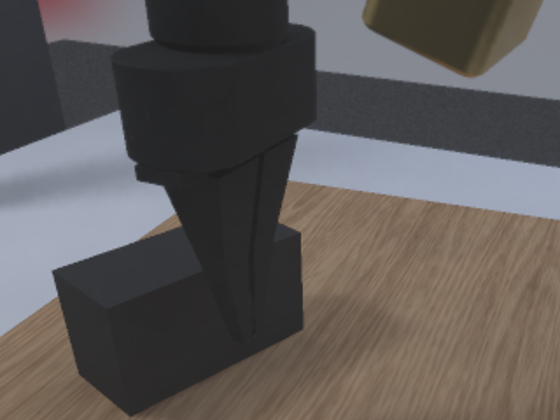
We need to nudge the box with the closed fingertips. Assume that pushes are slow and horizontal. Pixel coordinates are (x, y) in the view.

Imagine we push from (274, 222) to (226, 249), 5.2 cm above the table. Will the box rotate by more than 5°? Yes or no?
No
